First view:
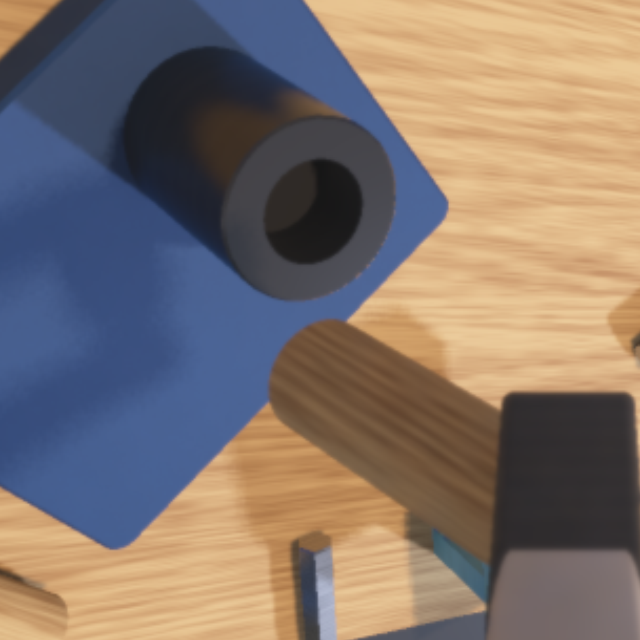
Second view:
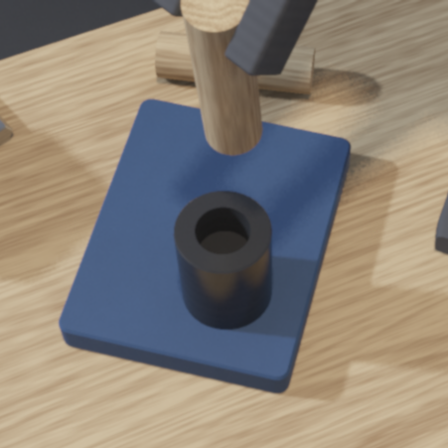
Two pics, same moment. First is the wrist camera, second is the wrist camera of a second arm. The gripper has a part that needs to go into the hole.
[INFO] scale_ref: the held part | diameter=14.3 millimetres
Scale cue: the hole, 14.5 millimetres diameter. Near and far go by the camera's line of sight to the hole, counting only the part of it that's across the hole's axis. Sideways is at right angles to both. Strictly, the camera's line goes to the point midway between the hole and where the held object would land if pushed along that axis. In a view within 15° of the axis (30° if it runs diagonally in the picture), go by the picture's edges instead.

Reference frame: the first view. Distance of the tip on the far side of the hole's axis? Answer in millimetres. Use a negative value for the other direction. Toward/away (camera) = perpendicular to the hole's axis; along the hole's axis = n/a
-1

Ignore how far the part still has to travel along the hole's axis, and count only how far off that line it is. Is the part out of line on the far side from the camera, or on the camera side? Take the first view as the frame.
On the camera side, 1 mm.

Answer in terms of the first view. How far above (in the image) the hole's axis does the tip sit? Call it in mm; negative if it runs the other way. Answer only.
-15

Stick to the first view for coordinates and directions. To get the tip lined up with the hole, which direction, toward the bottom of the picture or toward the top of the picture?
Up

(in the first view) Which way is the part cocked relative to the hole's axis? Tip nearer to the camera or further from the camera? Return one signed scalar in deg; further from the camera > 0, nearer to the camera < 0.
-2

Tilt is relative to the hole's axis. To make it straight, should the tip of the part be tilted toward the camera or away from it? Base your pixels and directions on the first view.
The tip should be tilted 2° away from the camera.

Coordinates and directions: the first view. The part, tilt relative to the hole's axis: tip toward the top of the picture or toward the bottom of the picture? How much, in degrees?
7 deg down

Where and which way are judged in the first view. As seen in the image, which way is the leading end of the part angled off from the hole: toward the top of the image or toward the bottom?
bottom
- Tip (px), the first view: (320, 376)
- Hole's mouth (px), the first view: (314, 212)
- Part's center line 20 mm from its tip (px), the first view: (429, 444)
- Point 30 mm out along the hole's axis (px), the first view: (444, 308)
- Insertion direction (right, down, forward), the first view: [-0.63, -0.51, 0.59]
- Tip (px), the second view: (233, 129)
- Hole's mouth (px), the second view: (222, 230)
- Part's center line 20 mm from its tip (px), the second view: (227, 83)
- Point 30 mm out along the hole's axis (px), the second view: (217, 160)
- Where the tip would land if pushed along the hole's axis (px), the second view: (236, 182)
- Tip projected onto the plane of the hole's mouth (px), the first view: (234, 298)

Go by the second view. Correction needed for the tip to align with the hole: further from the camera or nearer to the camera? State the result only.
Nearer
